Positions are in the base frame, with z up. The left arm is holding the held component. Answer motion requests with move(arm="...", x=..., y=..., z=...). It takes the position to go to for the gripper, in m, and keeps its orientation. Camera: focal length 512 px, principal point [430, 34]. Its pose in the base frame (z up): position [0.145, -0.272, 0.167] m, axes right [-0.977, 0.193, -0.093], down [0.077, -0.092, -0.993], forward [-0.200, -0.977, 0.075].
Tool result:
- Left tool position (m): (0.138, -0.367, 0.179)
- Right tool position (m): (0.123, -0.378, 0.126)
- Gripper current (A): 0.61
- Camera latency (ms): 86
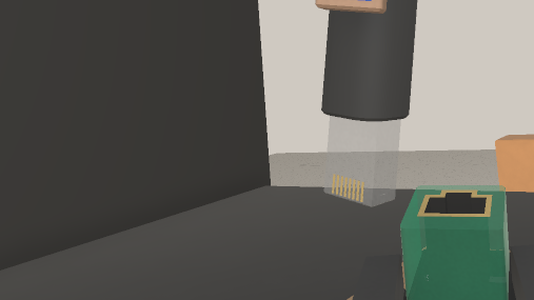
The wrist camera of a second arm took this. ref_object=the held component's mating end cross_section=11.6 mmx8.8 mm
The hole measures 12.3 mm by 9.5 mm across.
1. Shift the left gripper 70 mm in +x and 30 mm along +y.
move(arm="left", x=0.208, y=-0.337, z=0.179)

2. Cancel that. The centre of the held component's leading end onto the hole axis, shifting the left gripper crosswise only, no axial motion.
move(arm="left", x=0.118, y=-0.374, z=0.181)
